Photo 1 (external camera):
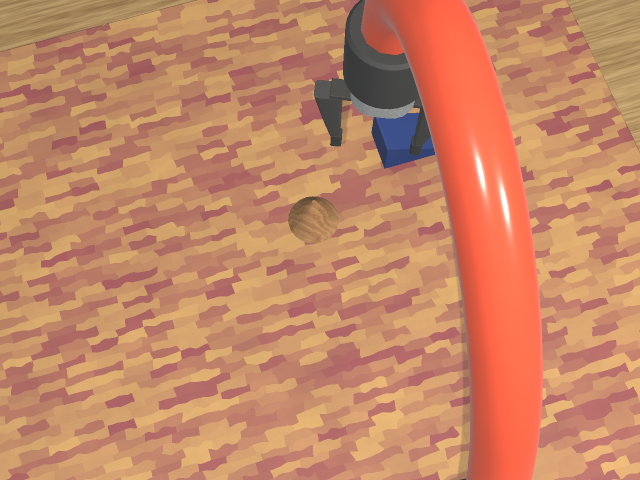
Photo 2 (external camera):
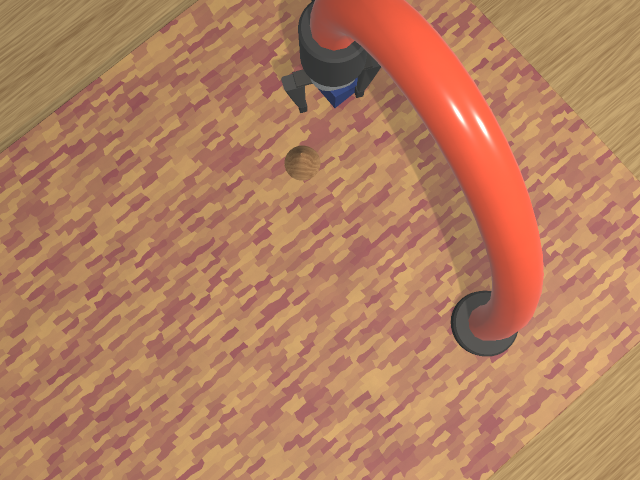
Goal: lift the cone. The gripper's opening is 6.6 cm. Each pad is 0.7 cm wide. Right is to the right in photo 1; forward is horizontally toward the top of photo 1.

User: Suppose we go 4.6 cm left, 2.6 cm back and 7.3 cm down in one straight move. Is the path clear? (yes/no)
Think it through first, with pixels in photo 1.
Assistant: Path of the gripper's tip: (375, 146) to (326, 200)
Height above the table: 9.2 cm to 2.0 cm
Nothing is in the way.
Answer: yes
